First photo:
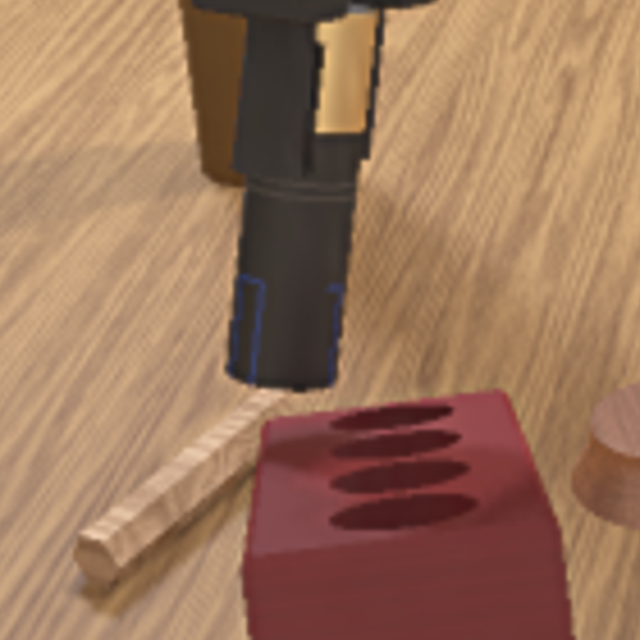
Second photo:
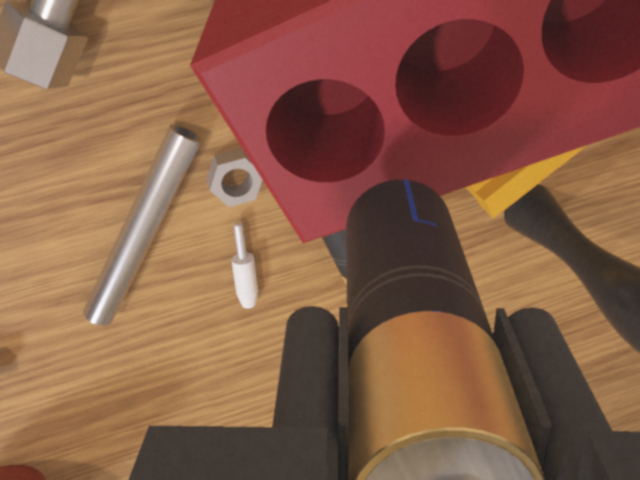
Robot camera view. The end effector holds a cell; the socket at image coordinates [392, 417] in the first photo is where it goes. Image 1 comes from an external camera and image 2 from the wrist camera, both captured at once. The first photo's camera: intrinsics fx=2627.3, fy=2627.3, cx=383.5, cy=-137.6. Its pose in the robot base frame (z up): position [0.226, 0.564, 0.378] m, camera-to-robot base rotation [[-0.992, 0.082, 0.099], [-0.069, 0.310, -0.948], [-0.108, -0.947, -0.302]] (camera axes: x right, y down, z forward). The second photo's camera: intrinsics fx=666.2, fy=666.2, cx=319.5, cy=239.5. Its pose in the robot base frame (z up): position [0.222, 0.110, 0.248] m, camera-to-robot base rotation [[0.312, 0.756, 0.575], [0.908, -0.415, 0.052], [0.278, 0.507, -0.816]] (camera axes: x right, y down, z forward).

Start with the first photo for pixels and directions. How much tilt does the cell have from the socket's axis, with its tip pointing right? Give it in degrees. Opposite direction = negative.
-13
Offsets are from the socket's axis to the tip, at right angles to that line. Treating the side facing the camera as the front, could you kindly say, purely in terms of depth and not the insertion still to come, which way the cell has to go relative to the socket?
Toward the back
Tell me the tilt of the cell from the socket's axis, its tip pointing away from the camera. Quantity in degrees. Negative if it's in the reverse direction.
6
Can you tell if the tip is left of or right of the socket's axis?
left
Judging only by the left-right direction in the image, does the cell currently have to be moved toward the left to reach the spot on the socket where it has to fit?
No
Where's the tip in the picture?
(280, 377)
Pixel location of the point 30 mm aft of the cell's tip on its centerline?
(297, 218)
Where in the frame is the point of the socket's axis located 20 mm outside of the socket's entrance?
(379, 311)
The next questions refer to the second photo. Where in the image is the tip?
(398, 227)
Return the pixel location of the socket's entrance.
(325, 133)
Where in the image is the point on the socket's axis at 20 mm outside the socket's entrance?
(323, 193)
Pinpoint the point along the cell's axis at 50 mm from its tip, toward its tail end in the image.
(426, 386)
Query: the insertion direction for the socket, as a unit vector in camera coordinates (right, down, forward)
[0.02, -0.65, 0.76]
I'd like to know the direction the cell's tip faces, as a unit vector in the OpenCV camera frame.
[0.03, -0.44, 0.90]
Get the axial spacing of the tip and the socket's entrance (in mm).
11.2 mm
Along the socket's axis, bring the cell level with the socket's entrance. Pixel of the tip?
(394, 194)
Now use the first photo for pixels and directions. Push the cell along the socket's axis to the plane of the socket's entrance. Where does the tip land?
(287, 437)
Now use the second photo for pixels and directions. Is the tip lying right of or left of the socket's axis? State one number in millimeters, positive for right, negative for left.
13.7
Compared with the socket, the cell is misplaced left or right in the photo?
Right
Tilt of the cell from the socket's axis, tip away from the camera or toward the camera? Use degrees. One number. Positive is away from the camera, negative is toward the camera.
14
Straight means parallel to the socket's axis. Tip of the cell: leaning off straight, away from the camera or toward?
Away
